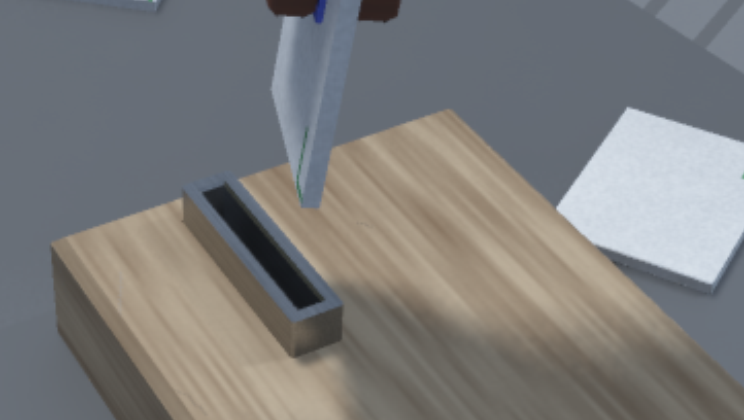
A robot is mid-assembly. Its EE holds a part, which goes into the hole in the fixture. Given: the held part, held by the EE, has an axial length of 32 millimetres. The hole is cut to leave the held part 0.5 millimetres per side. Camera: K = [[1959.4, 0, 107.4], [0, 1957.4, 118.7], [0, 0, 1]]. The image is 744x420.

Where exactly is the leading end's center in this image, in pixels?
[294, 147]
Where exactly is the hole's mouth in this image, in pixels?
[259, 242]
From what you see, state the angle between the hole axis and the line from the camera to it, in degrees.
49°
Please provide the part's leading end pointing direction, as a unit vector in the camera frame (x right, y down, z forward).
[-0.10, 0.83, 0.54]
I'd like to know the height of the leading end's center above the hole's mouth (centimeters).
2.0 cm
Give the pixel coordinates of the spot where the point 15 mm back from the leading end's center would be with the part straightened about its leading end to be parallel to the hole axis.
[295, 39]
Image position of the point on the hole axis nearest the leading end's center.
[259, 114]
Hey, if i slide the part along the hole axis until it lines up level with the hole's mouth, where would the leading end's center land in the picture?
[292, 277]
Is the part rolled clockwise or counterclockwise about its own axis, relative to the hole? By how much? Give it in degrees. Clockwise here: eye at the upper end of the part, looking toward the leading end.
Clockwise, 21°
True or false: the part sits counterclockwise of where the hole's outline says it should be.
False.
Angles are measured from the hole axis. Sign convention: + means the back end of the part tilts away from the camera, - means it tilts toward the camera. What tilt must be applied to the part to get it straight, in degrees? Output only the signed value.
-5
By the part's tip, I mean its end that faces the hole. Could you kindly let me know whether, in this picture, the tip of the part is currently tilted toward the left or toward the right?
The tip is tilted toward the left.
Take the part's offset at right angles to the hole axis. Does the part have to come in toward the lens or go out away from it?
out
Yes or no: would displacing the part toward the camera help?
No
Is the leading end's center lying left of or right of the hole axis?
Right
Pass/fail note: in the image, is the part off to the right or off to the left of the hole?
Off to the right
